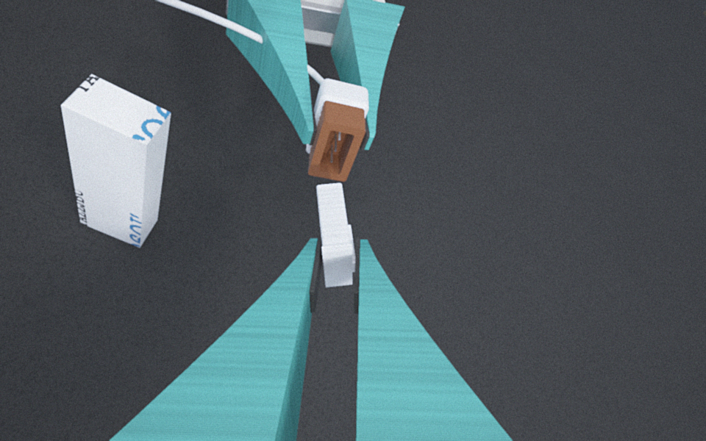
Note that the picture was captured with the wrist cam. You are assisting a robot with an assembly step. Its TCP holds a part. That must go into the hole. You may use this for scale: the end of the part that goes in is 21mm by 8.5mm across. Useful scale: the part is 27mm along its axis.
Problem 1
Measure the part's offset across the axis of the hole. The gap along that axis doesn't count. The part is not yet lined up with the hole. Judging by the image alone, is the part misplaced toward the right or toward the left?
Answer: Toward the left
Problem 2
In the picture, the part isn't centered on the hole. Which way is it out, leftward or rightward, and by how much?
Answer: Leftward, 1.4 mm
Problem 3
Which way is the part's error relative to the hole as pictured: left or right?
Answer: Left
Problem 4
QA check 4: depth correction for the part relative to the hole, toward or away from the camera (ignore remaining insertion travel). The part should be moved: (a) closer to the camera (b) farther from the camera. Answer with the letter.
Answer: a
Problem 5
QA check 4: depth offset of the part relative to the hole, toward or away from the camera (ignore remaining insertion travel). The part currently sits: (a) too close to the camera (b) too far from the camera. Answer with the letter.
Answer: b
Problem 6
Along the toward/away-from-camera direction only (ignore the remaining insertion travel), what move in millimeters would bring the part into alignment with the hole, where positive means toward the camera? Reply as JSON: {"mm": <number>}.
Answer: {"mm": 4.5}
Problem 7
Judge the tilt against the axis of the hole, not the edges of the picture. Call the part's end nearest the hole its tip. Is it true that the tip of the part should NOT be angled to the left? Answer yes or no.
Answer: yes
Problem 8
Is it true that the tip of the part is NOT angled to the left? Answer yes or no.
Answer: no
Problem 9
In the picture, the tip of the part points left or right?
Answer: left
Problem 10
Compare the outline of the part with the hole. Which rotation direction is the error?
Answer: Counterclockwise
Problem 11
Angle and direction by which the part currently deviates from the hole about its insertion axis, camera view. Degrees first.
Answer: 15.8° counterclockwise
